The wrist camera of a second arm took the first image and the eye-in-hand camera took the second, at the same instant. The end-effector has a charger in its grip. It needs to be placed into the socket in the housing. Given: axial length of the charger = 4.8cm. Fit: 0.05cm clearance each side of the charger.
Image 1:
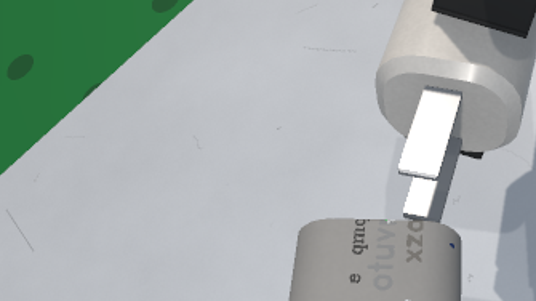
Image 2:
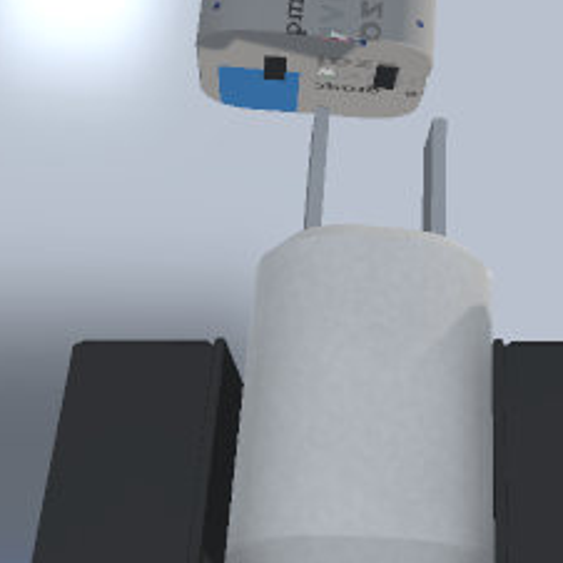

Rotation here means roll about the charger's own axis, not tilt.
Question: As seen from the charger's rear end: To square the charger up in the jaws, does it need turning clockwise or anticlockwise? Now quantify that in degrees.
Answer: 10.7° anticlockwise
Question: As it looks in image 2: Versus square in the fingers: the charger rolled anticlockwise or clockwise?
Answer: clockwise
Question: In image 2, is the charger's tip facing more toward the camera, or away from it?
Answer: away
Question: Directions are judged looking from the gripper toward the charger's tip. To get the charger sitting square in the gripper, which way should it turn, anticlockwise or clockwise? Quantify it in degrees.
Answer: 10.7° anticlockwise
